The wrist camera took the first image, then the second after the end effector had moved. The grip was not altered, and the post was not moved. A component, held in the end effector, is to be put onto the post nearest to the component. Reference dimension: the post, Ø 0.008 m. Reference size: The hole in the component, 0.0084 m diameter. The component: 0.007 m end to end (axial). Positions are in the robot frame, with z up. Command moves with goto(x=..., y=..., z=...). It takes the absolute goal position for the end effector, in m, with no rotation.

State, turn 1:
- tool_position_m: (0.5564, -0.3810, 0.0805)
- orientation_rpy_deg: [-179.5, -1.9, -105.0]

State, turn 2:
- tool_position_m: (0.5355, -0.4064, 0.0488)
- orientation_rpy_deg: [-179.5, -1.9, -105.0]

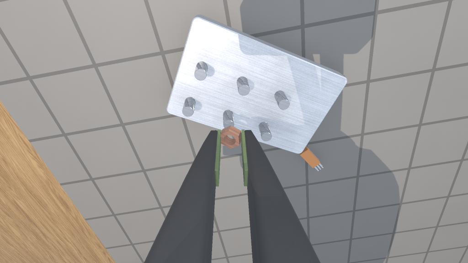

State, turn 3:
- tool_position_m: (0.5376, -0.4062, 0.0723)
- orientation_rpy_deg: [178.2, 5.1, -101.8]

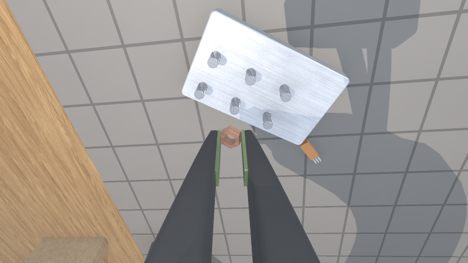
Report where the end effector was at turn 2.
(0.5355, -0.4064, 0.0488)
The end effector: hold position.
goto(x=0.5376, y=-0.4062, z=0.0723)
